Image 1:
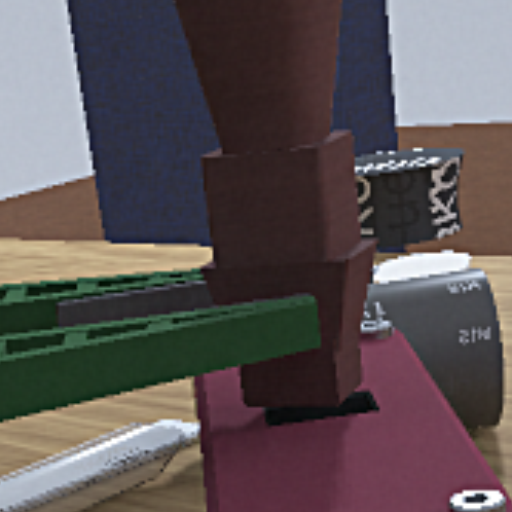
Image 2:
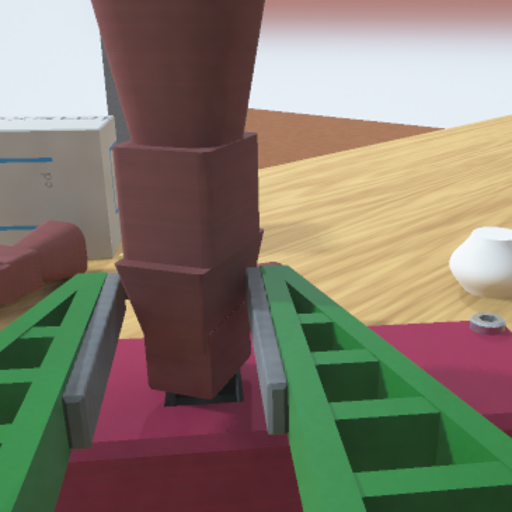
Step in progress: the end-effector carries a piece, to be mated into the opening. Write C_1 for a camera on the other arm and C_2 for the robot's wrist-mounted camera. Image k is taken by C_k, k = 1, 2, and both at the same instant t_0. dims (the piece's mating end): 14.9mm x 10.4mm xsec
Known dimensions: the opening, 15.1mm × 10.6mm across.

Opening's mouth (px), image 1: (319, 407)
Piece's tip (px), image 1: (303, 396)
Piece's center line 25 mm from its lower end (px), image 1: (284, 223)
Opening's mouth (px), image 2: (204, 378)
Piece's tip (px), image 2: (202, 373)
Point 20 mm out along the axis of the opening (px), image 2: (197, 259)
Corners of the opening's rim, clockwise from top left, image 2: (172, 359), (235, 355), (239, 399), (168, 404)
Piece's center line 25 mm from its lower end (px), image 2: (193, 216)
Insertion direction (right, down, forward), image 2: [0.00, 0.92, 0.38]
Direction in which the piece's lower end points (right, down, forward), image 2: [0.00, 0.92, 0.38]
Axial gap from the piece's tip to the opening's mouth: 2 mm
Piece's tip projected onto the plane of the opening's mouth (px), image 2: (203, 384)
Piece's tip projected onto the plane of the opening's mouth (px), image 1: (305, 409)
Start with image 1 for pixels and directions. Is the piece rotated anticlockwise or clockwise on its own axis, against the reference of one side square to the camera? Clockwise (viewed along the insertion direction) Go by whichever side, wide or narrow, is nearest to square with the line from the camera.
Clockwise
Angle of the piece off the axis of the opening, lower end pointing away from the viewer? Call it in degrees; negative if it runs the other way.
0
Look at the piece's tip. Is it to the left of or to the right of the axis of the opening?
Left
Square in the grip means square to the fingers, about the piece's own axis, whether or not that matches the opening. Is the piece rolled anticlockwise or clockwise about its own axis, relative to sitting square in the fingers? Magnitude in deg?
26° clockwise
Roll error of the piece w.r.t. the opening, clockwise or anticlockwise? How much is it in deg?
26° clockwise
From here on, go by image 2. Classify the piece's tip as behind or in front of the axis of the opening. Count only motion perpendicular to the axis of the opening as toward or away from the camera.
In front
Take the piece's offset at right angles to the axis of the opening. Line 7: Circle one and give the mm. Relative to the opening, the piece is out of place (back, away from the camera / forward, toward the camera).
Forward, toward the camera, 2 mm
